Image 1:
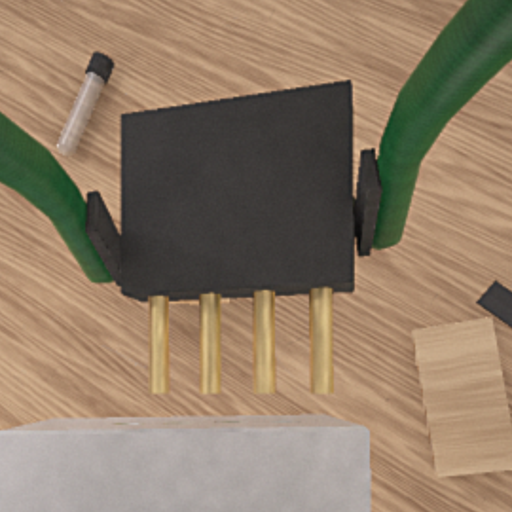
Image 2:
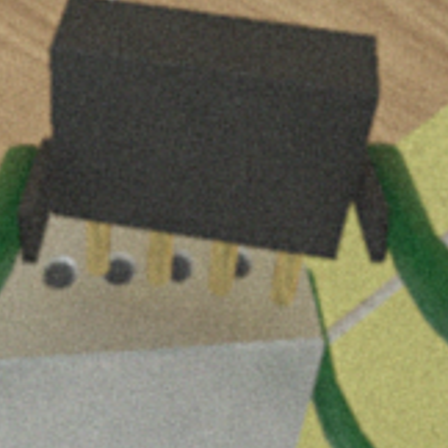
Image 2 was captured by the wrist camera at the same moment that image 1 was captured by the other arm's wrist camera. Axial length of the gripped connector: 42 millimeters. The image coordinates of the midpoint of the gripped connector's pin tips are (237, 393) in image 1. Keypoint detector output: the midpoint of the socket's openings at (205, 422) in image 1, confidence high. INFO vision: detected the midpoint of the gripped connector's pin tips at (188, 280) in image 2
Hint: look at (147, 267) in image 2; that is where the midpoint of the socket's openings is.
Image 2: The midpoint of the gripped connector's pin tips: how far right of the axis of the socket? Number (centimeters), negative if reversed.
+0.55
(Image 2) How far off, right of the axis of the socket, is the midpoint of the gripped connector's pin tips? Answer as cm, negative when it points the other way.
+0.55
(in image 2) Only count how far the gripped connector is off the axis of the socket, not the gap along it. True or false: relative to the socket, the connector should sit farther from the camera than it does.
True
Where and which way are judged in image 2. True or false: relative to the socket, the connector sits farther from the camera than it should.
False
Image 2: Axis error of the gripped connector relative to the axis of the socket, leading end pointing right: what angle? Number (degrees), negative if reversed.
-1
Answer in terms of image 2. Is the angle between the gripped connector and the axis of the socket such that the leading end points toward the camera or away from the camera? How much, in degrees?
1° toward
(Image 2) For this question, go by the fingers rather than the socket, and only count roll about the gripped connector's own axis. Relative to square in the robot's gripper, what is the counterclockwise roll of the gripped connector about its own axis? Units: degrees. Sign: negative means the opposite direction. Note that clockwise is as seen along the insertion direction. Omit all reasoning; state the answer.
-7
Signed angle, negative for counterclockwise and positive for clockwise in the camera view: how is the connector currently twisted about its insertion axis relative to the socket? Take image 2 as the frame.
14°
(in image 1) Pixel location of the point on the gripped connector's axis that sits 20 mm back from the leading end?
(236, 256)
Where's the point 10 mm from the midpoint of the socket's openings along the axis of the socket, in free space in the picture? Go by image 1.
(204, 357)
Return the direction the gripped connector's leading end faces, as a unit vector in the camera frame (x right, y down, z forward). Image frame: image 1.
[0.00, 1.00, -0.02]
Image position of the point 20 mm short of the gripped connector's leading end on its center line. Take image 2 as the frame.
(200, 178)
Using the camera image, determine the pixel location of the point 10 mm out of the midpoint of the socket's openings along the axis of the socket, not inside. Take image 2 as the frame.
(150, 222)
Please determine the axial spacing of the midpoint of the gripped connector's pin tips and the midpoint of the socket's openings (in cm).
0.45
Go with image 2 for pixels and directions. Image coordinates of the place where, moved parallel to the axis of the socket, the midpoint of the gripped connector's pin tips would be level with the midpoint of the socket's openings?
(186, 300)
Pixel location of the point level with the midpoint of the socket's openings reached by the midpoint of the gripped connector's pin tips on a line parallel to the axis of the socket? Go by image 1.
(237, 424)
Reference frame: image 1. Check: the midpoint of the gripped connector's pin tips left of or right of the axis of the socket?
Right
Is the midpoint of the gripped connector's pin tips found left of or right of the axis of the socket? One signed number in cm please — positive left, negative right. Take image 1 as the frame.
-0.48
